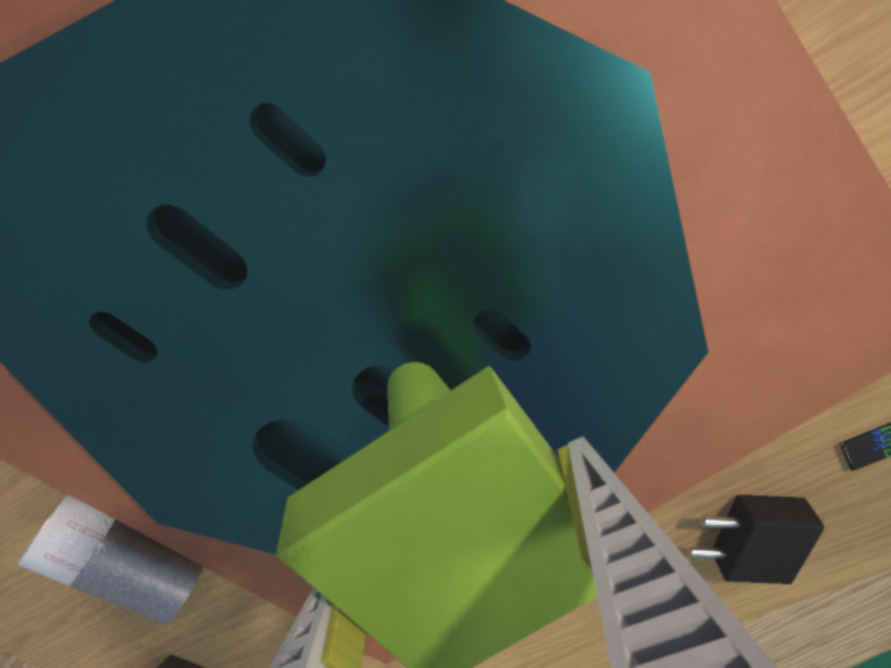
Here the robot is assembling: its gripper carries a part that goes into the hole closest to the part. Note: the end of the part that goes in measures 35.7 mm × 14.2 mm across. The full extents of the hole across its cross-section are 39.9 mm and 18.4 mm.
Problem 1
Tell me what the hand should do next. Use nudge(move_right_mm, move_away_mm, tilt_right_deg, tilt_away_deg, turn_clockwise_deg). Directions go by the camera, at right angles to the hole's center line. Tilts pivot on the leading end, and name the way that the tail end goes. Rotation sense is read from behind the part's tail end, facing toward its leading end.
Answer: nudge(-8.0, 9.8, -6, 8, -11)
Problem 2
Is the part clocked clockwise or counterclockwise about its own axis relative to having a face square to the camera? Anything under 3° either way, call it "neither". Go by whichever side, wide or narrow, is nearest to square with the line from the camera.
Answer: counterclockwise
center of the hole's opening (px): [408, 410]
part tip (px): [436, 412]
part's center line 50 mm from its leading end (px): [460, 543]
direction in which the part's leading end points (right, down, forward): [-0.12, -0.40, 0.91]
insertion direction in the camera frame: [0.01, -0.52, 0.86]
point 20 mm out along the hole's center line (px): [404, 456]
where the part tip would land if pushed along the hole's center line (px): [436, 386]
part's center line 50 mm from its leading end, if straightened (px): [430, 566]
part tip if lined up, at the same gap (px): [406, 436]
